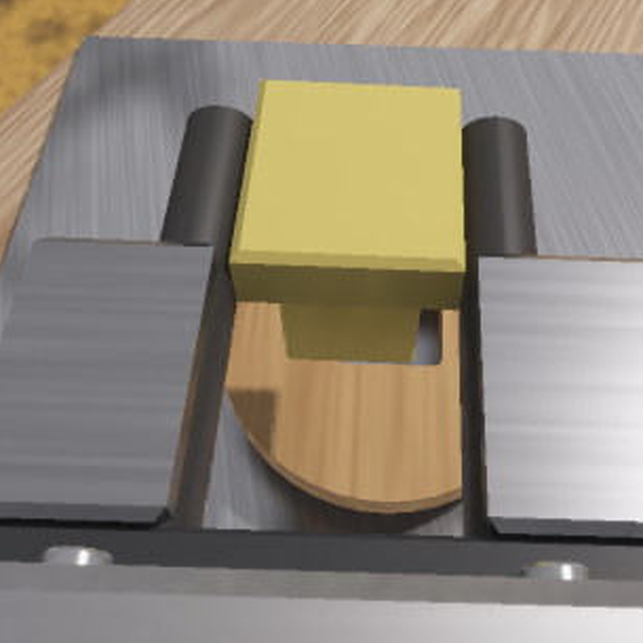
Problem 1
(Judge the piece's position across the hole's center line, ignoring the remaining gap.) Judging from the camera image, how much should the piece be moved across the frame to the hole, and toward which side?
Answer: 6 mm toward the right

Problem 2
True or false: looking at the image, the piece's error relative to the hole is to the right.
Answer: False

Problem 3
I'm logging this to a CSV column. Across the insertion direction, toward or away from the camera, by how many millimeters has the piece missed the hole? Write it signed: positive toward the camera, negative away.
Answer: 15

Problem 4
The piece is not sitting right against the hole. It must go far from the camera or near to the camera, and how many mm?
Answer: Far from the camera, by 15 mm.
